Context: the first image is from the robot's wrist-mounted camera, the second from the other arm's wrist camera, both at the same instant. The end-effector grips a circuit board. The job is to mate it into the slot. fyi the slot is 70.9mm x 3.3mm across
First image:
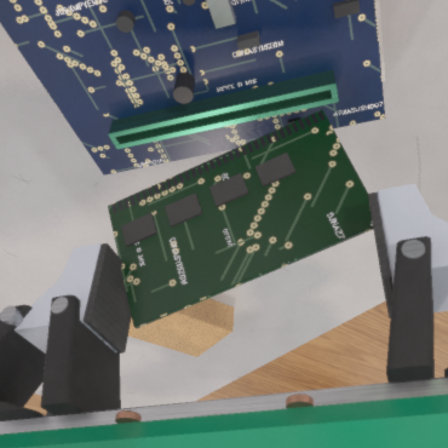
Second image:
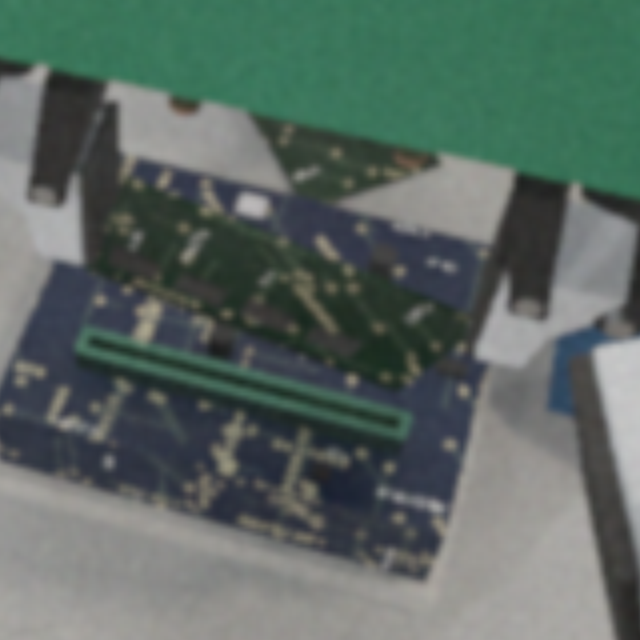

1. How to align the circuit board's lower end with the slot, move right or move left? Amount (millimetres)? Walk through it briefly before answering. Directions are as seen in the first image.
Leading end at [213, 159], slot at [218, 118]
Gap along the axis ≈ 18.7 mm
Pushed straight in, it lands at [216, 118]
Its miss has a component of 2.2 px left
Scale that way ≈ 3.18 px/mm
Offset = 2.2 / 3.18 = 0.7 mm
Answer: right, 0.7 mm
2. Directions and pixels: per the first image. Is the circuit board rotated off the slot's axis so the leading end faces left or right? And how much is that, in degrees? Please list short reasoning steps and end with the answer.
Leading end at [213, 159]
30 mm back along its center line: [243, 242]
If it were straight, that would be at [206, 239]
The difference has a component of 37.5 px right
At about 3.81 px/mm, that's 37.5 / 3.81 = 9.8 mm
Its rear end leans asin(9.8 / 30) = 19° that way, so its leading end points left
Answer: left, 19°
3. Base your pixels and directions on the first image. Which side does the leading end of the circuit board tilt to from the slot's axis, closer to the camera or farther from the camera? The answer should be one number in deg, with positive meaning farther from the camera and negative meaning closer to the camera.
-4
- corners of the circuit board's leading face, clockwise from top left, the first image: [111, 203], [317, 110], [318, 114], [113, 206]
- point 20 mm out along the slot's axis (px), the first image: [215, 162]
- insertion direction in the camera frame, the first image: [0.03, -0.80, 0.60]
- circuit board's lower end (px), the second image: [244, 330]
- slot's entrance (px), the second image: [241, 381]
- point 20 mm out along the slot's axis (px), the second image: [247, 327]
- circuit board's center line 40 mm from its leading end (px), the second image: [306, 254]
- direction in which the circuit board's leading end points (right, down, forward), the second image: [-0.22, 0.20, 0.95]
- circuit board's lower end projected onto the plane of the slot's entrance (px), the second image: [238, 380]
